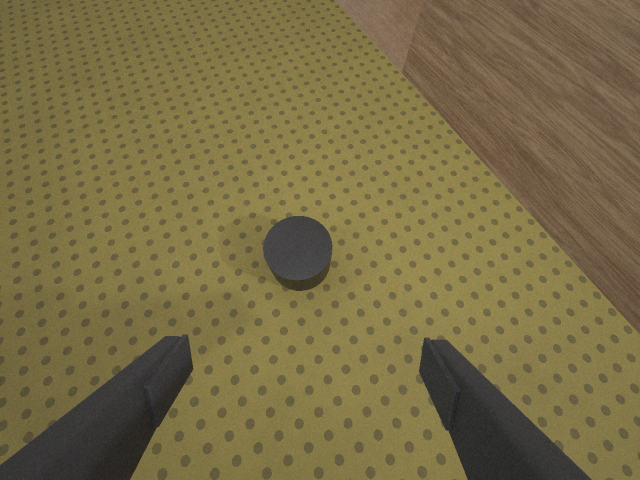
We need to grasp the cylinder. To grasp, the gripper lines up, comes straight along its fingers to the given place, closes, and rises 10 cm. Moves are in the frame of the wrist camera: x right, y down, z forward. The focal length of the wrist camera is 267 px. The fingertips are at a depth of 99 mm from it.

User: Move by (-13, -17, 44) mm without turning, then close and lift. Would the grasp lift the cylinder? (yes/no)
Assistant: no

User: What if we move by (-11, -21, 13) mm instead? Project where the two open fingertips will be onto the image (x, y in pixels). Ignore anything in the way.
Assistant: (179, 288) and (382, 291)
